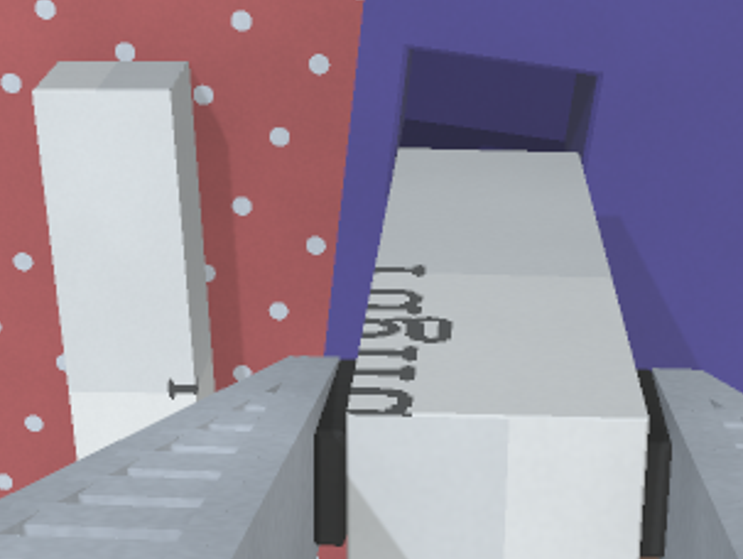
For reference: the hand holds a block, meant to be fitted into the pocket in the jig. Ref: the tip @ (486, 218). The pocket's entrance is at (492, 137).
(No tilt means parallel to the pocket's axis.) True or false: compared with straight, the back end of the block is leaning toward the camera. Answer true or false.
true
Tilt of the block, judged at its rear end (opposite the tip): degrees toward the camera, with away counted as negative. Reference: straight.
6°
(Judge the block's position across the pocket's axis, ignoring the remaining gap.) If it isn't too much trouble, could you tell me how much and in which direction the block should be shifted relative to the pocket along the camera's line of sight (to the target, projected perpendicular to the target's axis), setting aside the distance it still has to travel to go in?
4.4 mm toward the camera
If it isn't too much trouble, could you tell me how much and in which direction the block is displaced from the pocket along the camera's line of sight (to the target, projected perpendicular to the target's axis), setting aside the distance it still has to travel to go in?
4.4 mm away from the camera
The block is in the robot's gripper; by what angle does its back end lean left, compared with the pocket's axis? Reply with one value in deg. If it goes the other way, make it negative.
-1
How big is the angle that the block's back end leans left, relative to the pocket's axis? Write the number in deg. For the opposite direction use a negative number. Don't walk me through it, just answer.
-1
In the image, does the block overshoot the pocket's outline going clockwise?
No.
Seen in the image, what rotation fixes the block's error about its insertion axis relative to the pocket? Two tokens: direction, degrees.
clockwise 7
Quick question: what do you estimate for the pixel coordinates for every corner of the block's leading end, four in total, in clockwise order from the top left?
(398, 147), (578, 152), (571, 288), (396, 283)
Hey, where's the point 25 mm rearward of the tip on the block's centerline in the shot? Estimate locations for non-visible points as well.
(487, 278)
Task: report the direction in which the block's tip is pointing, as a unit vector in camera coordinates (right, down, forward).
[0.01, -0.36, 0.93]
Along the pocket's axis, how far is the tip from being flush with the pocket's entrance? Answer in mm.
17.6 mm
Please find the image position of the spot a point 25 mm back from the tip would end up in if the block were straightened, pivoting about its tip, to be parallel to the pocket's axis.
(483, 301)
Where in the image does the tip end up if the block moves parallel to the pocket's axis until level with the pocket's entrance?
(488, 170)
